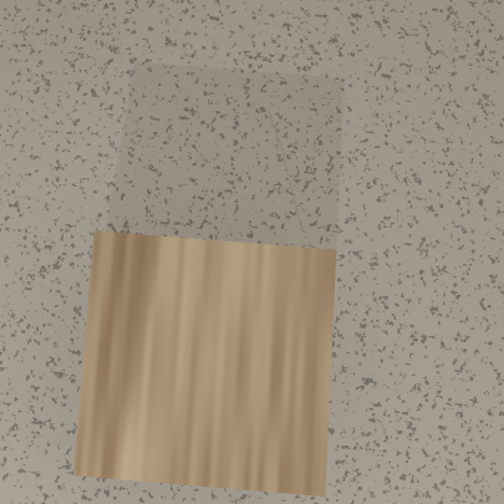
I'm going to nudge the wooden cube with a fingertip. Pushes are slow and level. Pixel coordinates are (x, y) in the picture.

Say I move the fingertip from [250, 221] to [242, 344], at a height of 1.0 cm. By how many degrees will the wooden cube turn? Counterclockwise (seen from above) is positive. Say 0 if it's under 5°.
-25

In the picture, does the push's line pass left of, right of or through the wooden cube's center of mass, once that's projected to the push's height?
Right of it

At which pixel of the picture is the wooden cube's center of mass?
[197, 372]

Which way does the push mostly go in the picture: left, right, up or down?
down
